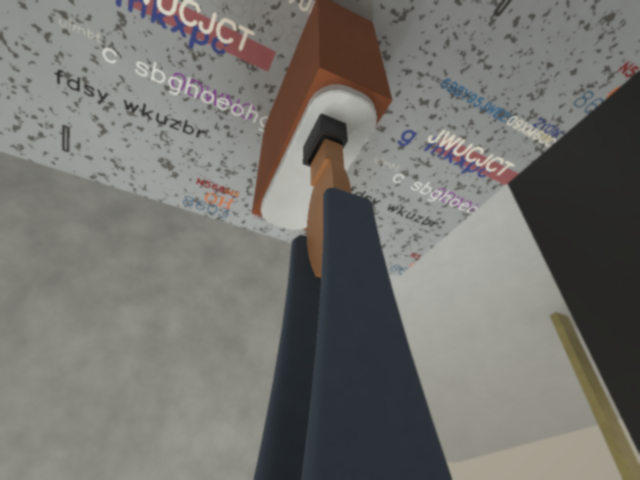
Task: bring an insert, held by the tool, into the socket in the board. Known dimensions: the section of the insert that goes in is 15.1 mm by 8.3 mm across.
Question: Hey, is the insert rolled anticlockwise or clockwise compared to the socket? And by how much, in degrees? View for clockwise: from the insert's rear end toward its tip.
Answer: 0 degrees

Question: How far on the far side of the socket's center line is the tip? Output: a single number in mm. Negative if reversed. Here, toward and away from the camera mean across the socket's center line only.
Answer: 0

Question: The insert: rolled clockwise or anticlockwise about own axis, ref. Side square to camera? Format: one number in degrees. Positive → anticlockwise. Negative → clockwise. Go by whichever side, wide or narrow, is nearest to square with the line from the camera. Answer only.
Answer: -27

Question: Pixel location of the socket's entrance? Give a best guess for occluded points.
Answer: (324, 152)

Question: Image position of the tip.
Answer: (326, 153)

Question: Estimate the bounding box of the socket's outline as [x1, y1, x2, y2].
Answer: [306, 133, 344, 170]

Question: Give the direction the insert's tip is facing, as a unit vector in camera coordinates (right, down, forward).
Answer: [-0.01, -0.76, 0.65]

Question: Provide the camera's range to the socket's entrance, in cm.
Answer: 16.6 cm

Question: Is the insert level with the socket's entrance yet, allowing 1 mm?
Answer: yes

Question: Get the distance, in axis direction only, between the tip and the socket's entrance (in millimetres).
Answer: 0 mm

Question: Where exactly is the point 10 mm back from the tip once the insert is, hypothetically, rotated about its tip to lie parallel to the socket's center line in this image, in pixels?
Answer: (326, 169)

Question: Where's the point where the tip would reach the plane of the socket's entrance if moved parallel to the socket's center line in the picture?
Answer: (326, 153)

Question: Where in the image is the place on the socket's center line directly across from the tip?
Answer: (324, 153)
